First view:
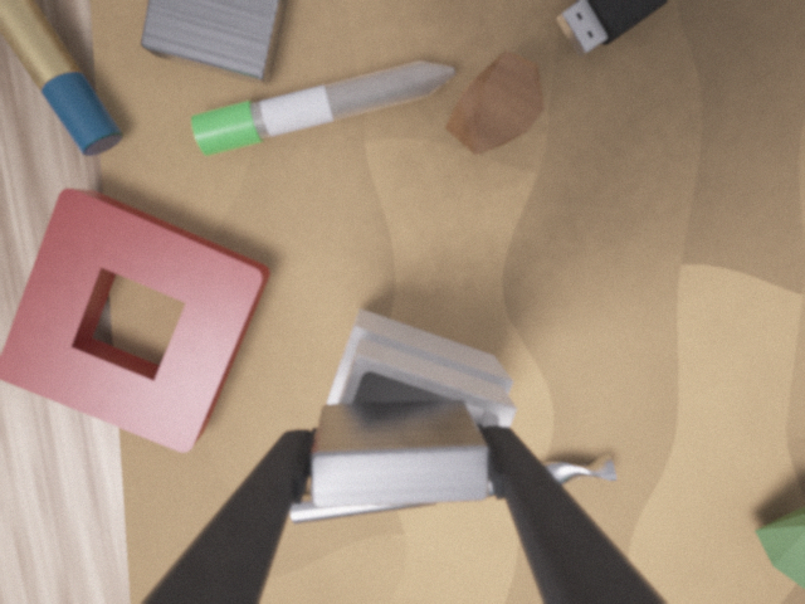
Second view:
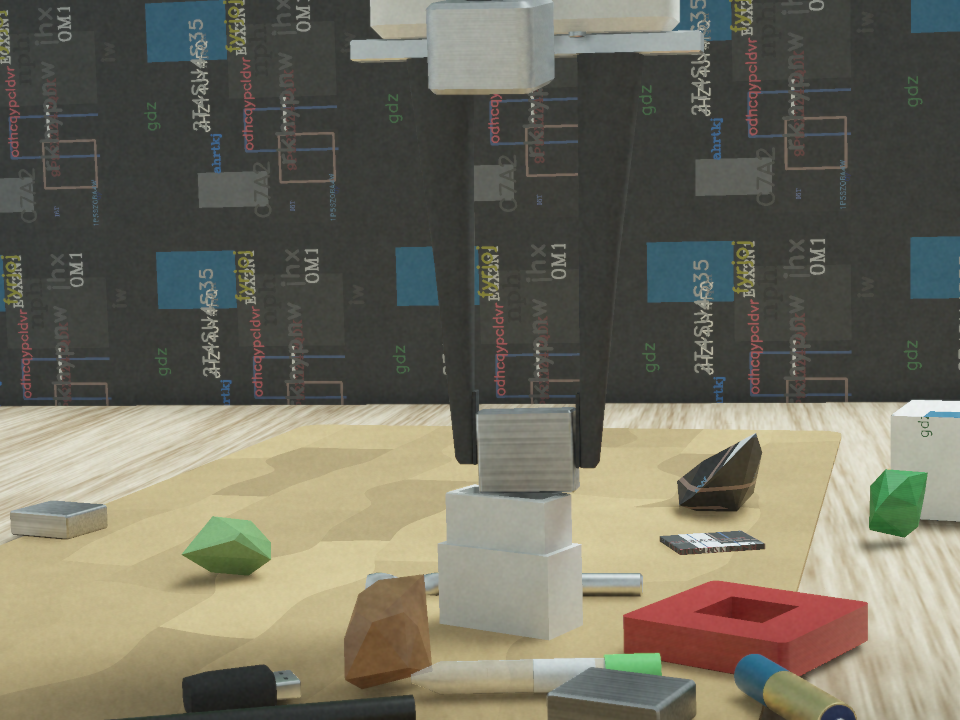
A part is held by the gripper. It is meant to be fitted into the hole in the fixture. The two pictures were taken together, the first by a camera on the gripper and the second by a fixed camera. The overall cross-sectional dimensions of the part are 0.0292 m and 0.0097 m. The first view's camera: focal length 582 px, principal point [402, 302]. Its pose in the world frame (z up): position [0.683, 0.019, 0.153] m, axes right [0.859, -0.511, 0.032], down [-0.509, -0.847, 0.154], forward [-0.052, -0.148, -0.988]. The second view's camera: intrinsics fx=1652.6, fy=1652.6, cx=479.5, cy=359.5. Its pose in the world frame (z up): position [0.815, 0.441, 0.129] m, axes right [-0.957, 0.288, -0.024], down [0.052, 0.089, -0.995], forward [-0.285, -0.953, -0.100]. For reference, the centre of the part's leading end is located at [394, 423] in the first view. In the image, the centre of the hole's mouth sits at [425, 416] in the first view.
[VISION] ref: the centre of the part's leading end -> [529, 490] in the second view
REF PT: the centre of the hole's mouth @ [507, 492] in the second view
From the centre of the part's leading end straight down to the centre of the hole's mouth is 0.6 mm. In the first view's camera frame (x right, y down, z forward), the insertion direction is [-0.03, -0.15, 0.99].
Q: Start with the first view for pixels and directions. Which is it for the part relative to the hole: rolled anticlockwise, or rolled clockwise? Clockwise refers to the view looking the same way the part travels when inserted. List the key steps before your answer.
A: Across its leading end, its midline runs from [324, 425] to [462, 421]
Matched to the hole, that would run from [328, 402] to [458, 444]
So it's rolled about 21° anticlockwise
=> anticlockwise
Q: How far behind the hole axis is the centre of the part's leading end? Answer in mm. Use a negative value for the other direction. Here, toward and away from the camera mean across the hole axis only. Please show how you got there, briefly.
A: The first view: leading end at [394, 423], hole at [425, 416]
The second view: leading end at [529, 490], hole at [507, 492]
Let g be the gap along the axis, d the offset away from the first view's camera, and s the offset to the right in the first view
s ≈ -6.4 mm
In the first view it looks 0.2 mm out along the axis: 0.35 g + 0.93 d + 0.07 s = 0.2
In the second view it looks 0.5 mm out along the axis: 0.98 g + 0.18 d + 0.02 s = 0.5
Solving: g = 0.6 mm, d = 0.5 mm
=> +0.5
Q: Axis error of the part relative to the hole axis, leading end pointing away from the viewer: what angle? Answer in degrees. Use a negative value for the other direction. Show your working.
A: Leading end at [394, 423]
20 mm back along its center line: [399, 467]
If it were straight, that would be at [396, 466]
The difference has a component of 1.4 px away from the viewer
At about 5.6 px/mm, that's 1.4 / 5.6 = 0.2 mm
Its rear end leans asin(0.2 / 20) = 1° that way, so its leading end points toward the viewer
=> -1
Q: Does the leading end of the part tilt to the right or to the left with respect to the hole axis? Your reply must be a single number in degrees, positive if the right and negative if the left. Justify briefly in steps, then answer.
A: Leading end at [394, 423]
20 mm back along its center line: [399, 467]
If it were straight, that would be at [396, 466]
The difference has a component of 3.0 px to the right
At about 5.93 px/mm, that's 3.0 / 5.93 = 0.5 mm
Its rear end leans asin(0.5 / 20) = 1° that way, so its leading end points to the left
=> -1
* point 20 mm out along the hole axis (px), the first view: [433, 456]
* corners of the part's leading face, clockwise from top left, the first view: [324, 405], [462, 401], [462, 440], [325, 445]
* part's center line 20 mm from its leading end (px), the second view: [526, 423]
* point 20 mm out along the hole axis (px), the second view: [506, 426]
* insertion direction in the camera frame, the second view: [0.02, 0.99, 0.10]
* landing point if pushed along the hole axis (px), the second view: [529, 492]
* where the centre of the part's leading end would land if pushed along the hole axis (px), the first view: [394, 422]
